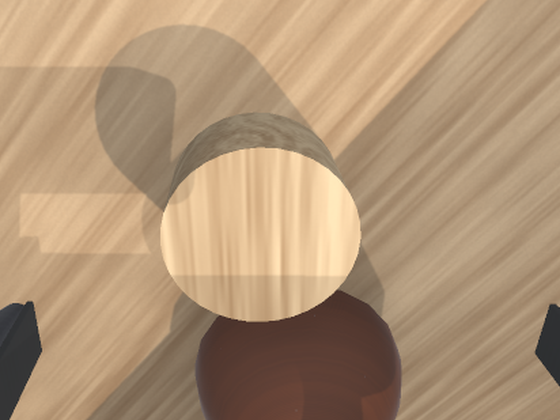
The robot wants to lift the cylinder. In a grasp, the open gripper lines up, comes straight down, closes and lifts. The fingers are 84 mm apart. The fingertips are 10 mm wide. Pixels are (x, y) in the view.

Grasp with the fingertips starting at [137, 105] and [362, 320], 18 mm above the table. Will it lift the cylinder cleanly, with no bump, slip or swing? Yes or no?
Yes
